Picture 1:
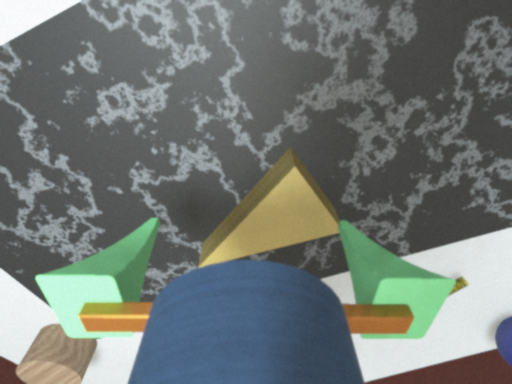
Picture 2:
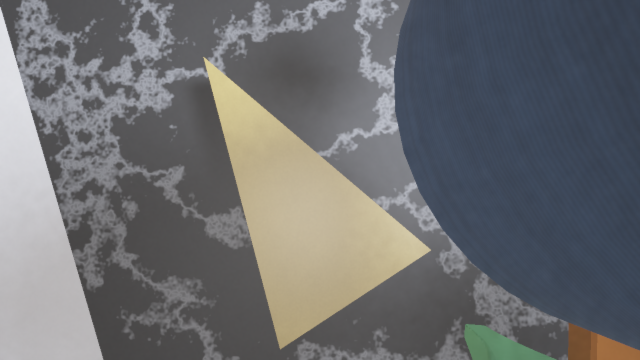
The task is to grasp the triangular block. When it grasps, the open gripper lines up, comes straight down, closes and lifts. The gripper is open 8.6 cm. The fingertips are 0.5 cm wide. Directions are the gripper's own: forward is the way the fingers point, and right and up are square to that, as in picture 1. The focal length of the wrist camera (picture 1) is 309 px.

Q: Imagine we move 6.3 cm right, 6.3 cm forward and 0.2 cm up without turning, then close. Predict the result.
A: A finger catches its edge, and pushes it aside.

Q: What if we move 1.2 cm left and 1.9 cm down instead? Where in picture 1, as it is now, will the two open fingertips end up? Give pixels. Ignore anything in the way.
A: (141, 249) and (309, 251)

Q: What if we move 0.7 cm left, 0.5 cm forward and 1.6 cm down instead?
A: (152, 238) and (317, 240)
